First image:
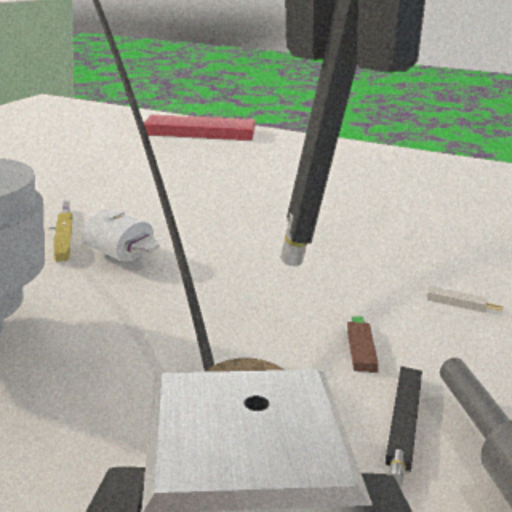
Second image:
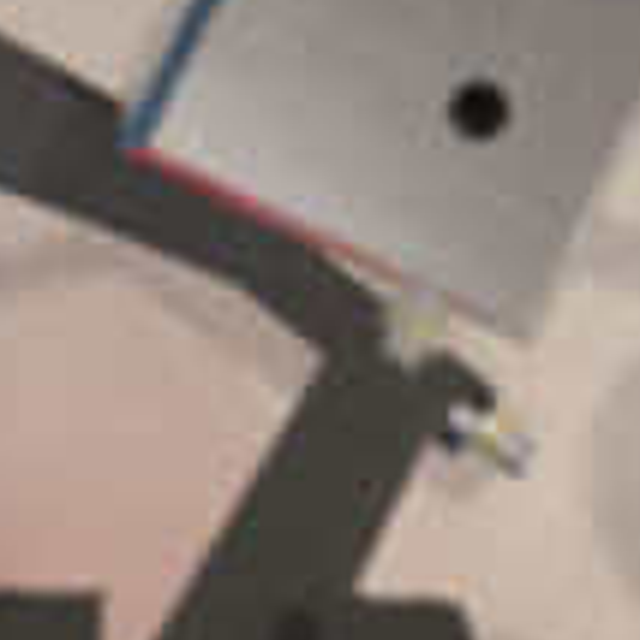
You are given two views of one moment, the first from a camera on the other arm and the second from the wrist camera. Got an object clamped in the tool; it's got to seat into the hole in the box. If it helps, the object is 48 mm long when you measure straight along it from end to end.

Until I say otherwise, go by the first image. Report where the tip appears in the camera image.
(291, 259)
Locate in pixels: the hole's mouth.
(256, 403)
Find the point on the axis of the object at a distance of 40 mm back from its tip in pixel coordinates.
(347, 31)
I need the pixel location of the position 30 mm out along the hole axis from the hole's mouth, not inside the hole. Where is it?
(260, 239)
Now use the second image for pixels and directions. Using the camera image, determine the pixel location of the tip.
(419, 317)
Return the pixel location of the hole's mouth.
(478, 111)
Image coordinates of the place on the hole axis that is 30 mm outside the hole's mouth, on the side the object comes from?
(530, 297)
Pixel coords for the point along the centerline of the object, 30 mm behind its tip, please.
(279, 577)
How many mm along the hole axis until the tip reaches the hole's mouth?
28.6 mm
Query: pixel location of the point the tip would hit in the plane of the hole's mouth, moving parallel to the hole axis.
(388, 137)
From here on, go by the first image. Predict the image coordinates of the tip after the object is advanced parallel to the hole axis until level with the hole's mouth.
(286, 420)
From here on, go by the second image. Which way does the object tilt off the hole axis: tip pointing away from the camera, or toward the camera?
away
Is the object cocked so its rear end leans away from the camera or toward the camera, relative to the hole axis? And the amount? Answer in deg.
toward, 4°
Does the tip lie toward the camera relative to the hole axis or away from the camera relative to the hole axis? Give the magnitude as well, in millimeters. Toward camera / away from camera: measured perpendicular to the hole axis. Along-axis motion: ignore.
away, 0.5 mm
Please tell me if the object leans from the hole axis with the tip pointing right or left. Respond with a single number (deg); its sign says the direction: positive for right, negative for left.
+17
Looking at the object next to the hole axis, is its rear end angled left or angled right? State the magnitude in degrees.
left, 17°
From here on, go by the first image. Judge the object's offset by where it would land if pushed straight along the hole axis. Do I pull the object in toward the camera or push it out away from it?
Push it out away from the camera, 4.3 mm.
